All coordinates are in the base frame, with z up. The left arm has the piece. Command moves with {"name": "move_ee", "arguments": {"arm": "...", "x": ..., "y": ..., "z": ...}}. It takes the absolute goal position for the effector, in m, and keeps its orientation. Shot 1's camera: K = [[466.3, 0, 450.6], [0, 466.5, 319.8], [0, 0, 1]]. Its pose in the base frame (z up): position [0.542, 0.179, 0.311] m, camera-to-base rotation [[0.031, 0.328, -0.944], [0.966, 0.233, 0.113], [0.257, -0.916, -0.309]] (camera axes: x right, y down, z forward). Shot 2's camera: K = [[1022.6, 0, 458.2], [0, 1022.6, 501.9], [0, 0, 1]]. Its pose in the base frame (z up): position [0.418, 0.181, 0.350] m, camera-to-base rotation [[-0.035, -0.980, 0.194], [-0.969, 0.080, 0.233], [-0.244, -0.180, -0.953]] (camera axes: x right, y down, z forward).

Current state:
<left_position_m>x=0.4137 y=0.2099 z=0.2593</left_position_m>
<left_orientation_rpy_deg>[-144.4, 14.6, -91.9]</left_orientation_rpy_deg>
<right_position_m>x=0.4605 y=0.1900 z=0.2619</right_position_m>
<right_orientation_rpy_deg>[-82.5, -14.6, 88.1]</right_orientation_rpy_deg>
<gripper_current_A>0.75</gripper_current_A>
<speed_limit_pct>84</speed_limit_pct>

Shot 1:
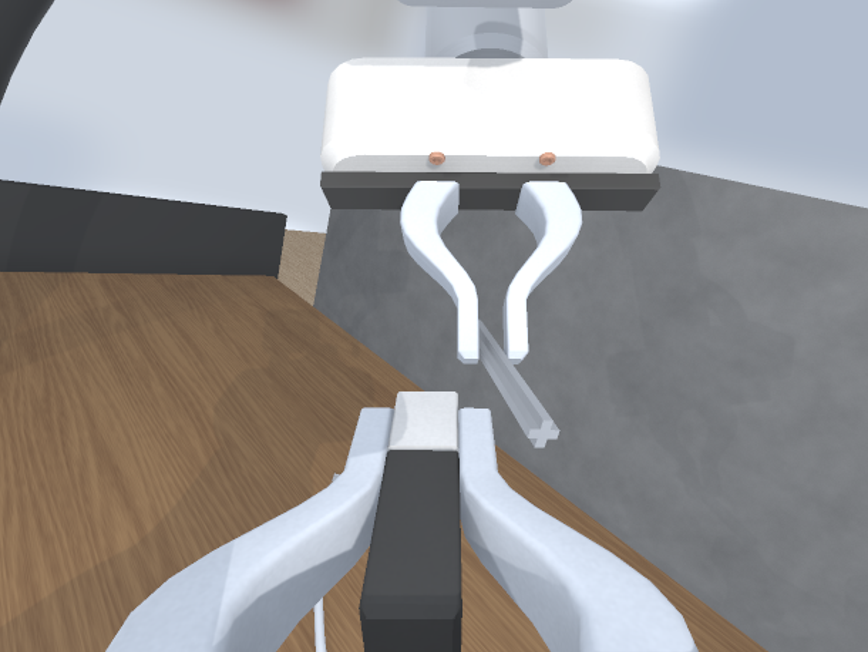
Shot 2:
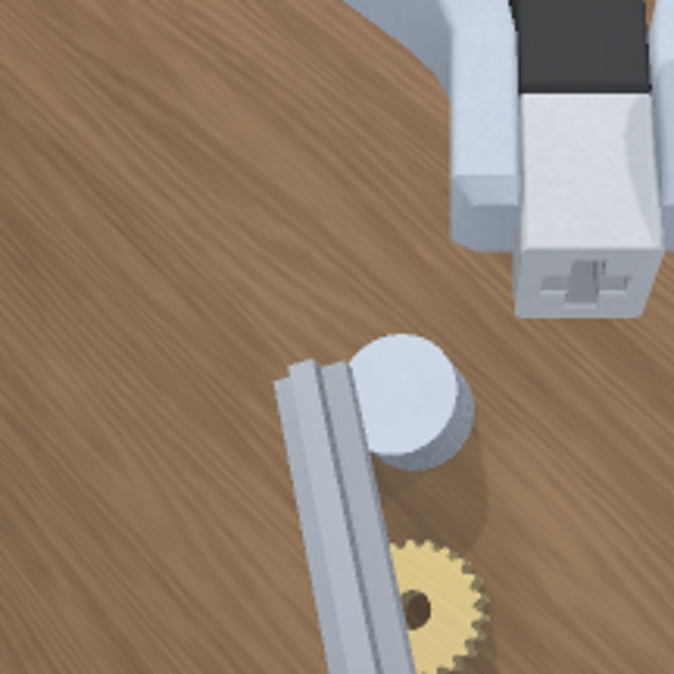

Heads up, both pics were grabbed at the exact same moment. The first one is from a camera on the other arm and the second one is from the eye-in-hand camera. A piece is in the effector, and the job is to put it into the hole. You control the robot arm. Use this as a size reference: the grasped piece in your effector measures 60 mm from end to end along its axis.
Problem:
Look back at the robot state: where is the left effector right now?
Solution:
x=0.4137 y=0.2099 z=0.2593
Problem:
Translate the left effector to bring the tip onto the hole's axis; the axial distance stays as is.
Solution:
{"name": "move_ee", "arguments": {"arm": "left", "x": 0.4139, "y": 0.1825, "z": 0.2612}}
